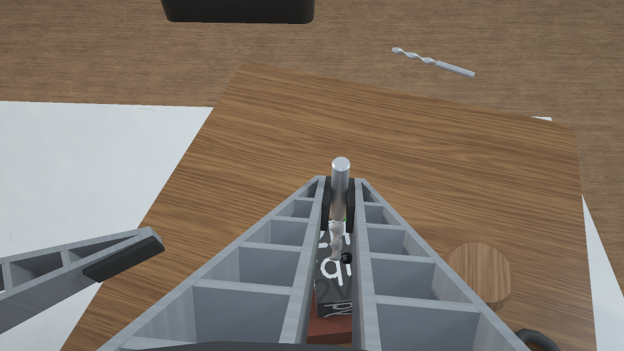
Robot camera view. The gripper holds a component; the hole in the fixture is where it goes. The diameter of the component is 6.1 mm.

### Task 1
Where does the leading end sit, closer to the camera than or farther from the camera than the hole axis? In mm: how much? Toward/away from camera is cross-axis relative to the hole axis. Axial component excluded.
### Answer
closer, 3.6 mm
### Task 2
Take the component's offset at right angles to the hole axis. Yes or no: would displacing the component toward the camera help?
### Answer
No
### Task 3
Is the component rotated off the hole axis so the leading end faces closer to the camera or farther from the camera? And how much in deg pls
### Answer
0 degrees
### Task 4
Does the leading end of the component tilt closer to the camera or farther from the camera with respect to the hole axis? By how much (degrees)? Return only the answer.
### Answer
0 degrees
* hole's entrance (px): (346,257)
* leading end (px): (334,258)
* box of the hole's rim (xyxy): [339, 251, 353, 264]
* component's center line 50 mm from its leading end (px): (338,205)
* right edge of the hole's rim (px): (353,258)
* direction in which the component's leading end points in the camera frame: [0.02, 0.58, 0.81]
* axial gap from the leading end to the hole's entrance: 6.0 mm
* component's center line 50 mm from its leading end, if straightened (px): (338,205)
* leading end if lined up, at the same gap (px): (347,252)
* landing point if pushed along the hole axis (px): (334,263)
